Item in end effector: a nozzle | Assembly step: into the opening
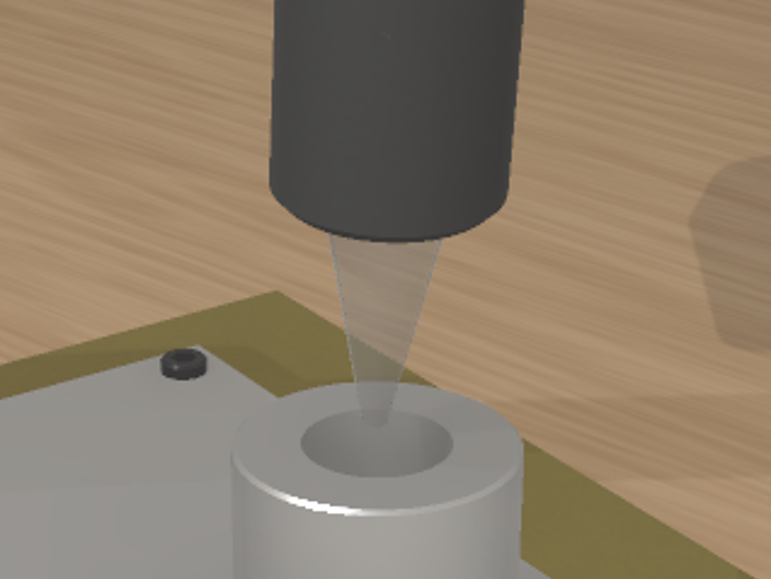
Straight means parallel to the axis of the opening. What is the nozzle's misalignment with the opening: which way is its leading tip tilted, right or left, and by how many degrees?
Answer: Left, 2 degrees

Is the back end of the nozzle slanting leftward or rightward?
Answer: It slants rightward.

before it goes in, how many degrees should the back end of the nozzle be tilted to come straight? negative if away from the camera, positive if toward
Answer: -4°

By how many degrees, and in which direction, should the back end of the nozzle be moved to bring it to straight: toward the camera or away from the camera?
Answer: 4°, away from the camera

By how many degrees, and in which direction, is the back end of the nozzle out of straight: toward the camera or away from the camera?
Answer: 4°, toward the camera

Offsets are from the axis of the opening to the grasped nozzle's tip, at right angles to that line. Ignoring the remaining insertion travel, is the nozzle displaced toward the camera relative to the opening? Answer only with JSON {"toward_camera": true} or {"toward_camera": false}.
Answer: {"toward_camera": false}

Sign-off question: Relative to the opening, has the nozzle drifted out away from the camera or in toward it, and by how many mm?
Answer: Out away from the camera, 1 mm
